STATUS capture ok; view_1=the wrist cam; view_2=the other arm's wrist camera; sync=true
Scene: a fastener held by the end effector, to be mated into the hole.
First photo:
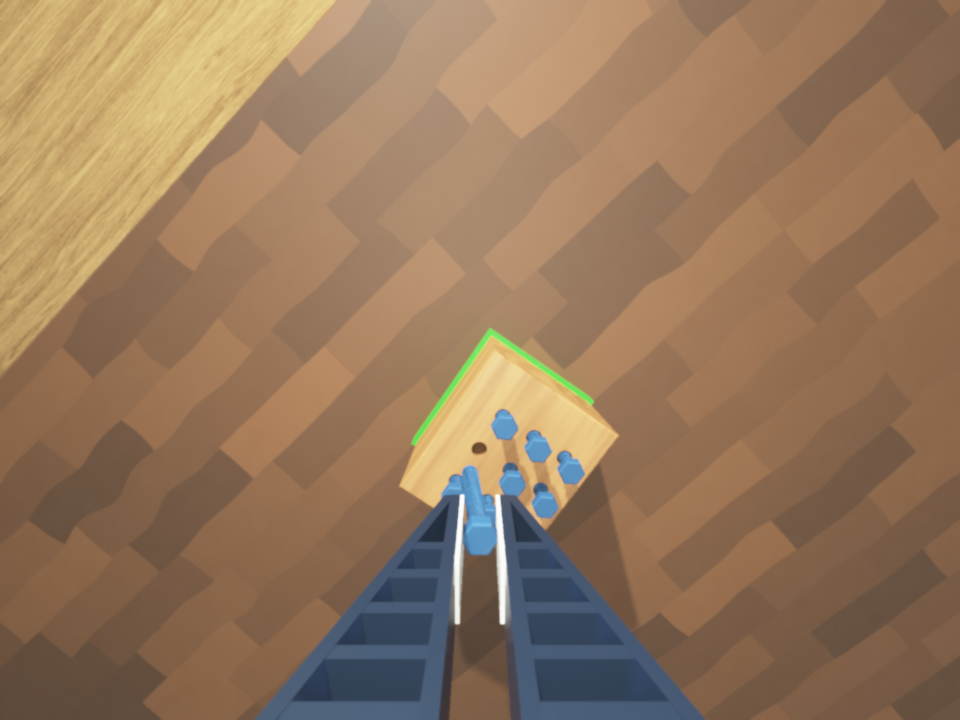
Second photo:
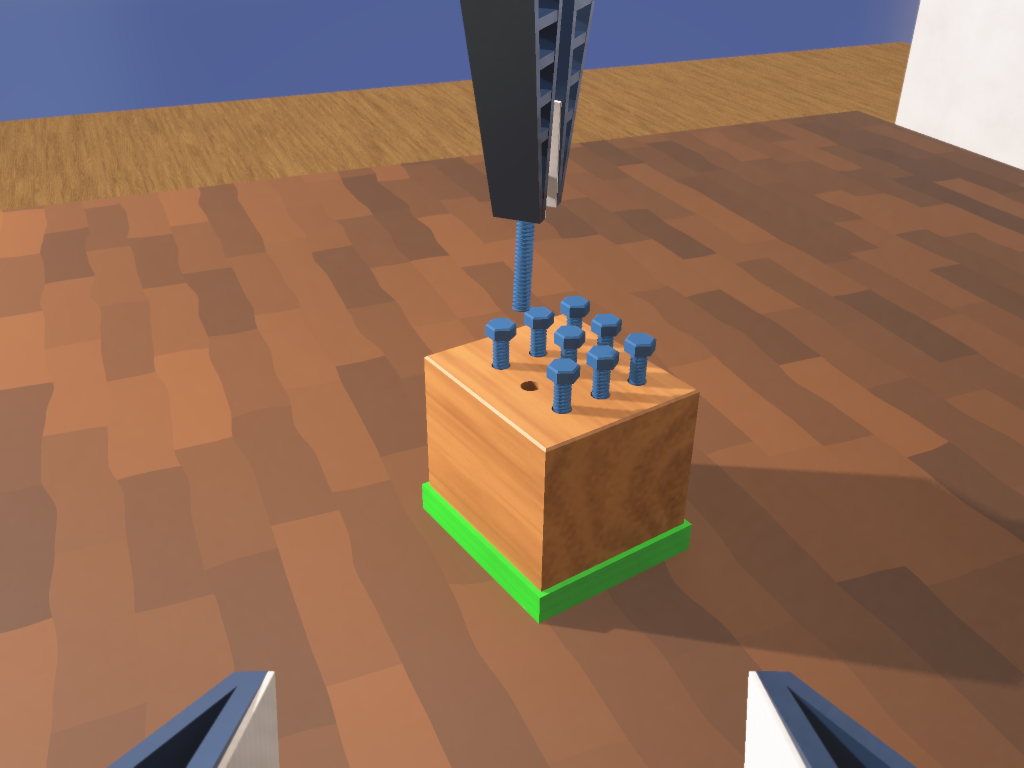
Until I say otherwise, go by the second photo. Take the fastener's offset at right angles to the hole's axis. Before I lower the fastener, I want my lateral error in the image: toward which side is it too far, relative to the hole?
The left.
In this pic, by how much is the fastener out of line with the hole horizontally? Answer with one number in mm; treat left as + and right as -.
+2.9 mm
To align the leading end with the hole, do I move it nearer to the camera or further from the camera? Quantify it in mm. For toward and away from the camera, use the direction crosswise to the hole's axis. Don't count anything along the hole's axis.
Further, 2.0 mm
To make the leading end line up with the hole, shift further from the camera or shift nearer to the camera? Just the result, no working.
Further
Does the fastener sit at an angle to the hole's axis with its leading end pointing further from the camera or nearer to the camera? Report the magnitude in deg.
Nearer, 4.6 degrees
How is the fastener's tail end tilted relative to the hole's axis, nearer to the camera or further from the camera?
Further
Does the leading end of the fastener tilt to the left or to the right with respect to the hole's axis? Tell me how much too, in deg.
Left, 2.1 degrees
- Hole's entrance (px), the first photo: (479, 449)
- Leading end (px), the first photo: (469, 472)
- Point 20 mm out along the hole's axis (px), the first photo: (479, 472)
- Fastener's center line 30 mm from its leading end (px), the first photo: (477, 524)
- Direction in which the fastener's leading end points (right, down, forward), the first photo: [-0.09, -0.17, 0.98]
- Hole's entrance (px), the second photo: (530, 386)
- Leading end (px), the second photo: (521, 309)
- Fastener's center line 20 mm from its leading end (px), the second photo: (525, 237)
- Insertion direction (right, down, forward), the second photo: [-0.01, 0.86, 0.50]
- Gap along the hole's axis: 25.1 mm
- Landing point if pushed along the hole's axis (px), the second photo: (519, 389)
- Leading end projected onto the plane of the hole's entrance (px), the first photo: (471, 443)
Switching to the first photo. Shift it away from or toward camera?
Away
